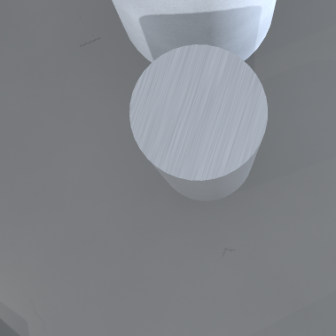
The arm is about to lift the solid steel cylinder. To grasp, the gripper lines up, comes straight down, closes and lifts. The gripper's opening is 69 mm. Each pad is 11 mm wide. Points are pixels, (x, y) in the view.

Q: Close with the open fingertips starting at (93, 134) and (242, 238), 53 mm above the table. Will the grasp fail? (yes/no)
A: yes
